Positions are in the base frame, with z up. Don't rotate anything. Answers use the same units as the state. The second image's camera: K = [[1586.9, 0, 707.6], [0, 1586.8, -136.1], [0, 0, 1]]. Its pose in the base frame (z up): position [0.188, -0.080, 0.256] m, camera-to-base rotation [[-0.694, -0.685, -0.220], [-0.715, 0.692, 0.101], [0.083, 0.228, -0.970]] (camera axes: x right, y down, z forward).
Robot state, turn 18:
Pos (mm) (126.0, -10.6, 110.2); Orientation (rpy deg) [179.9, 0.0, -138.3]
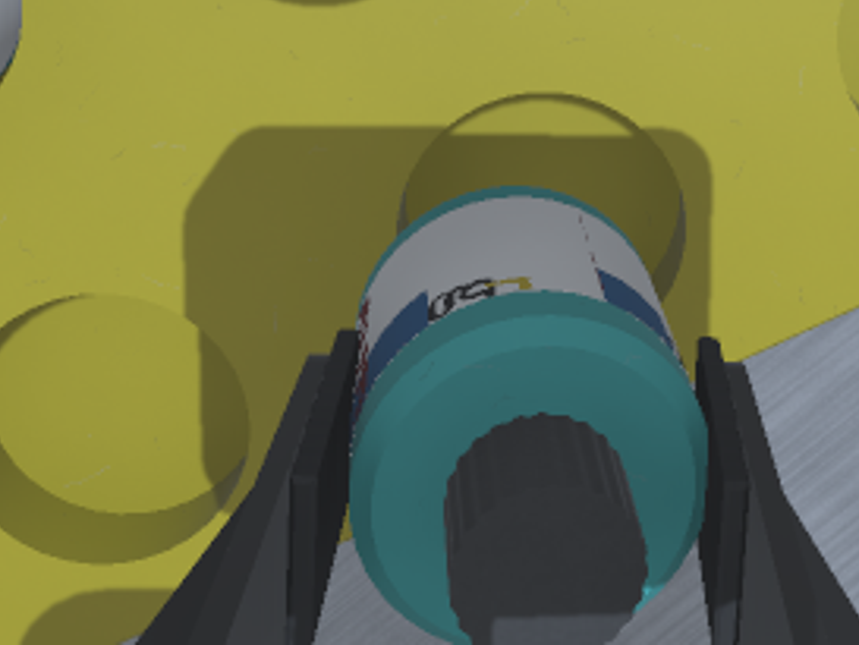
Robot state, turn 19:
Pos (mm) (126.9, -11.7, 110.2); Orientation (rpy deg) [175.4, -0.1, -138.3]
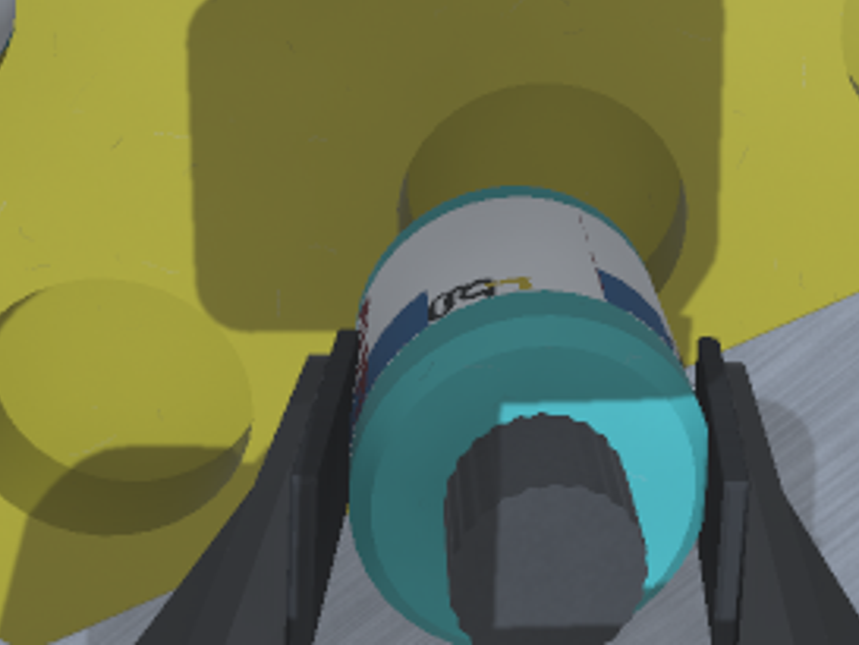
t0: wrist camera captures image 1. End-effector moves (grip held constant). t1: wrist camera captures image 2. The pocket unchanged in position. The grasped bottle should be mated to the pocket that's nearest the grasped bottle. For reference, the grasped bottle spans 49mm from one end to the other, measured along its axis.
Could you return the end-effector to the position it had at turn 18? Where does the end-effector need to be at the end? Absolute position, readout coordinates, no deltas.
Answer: (126.0, -10.6, 110.2)
